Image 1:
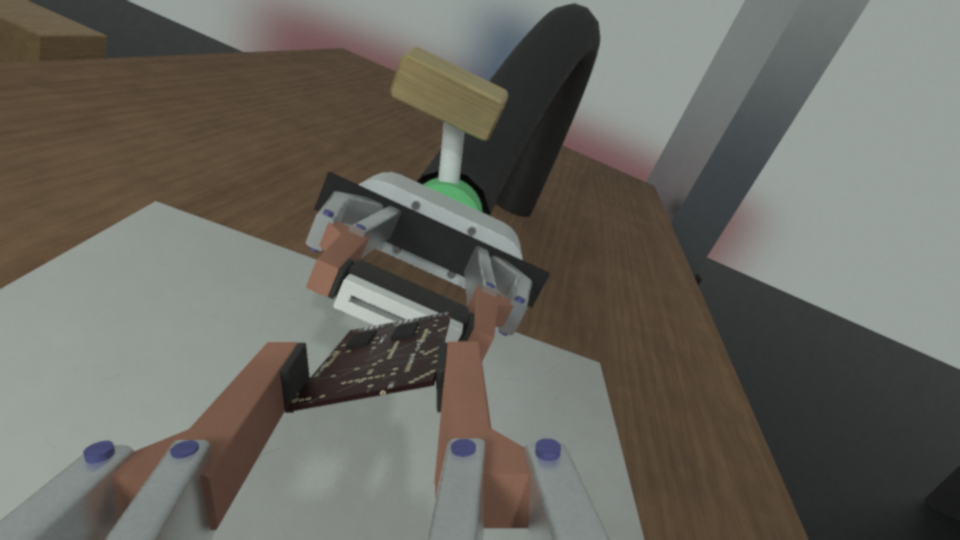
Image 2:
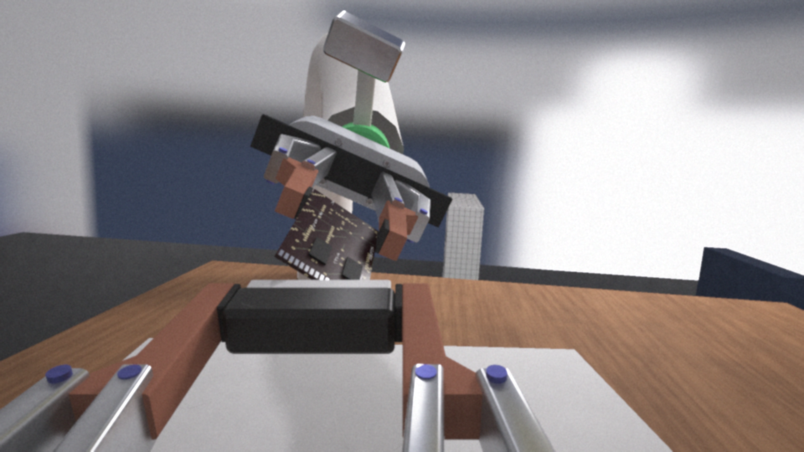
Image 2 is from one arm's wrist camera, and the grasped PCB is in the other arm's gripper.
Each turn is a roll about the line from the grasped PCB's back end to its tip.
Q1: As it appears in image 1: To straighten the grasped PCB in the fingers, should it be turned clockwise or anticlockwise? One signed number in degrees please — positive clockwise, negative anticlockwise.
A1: 11
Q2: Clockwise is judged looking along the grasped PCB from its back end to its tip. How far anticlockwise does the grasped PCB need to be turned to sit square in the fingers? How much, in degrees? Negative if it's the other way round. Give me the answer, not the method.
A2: -11
